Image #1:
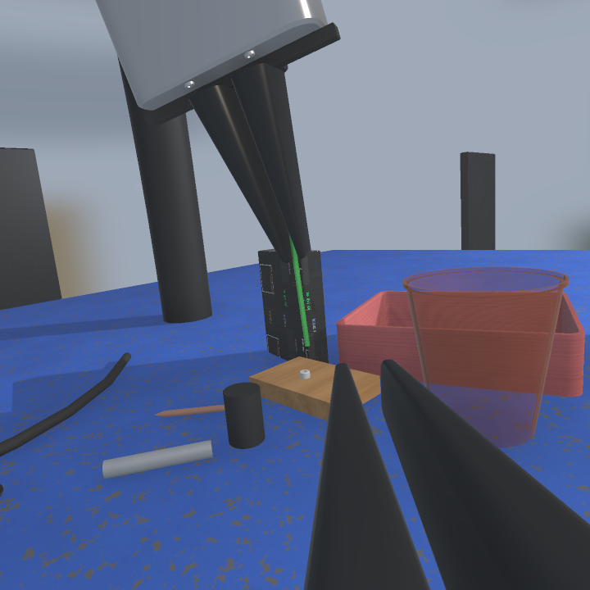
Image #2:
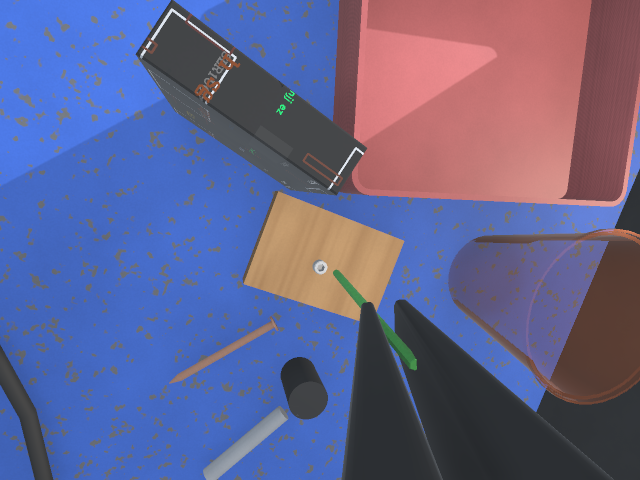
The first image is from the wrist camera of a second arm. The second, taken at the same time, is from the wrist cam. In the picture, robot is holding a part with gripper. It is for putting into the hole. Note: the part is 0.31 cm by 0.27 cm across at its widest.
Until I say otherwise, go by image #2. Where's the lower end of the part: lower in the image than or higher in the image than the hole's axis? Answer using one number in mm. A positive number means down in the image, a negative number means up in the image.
-1.1

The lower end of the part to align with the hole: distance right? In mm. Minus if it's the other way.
-2.9

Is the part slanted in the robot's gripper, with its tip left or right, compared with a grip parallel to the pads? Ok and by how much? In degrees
10° left

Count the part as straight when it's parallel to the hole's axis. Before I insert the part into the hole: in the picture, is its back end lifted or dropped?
Dropped

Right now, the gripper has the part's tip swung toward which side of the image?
Right
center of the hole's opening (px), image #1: [304, 371]
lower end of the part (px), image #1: [307, 345]
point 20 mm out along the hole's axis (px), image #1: [301, 339]
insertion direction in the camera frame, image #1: [0.08, 0.98, 0.18]
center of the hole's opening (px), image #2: [320, 267]
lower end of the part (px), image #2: [336, 272]
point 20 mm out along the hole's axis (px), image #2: [332, 277]
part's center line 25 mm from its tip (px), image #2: [351, 291]
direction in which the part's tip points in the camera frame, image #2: [-0.19, -0.19, 0.96]
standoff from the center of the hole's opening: 15.7 mm
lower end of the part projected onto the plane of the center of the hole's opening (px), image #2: [326, 265]
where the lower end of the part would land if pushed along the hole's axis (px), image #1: [309, 370]

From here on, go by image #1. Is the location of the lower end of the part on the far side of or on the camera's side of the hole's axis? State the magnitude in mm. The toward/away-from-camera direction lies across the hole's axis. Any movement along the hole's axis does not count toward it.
0.2 mm to the camera's side
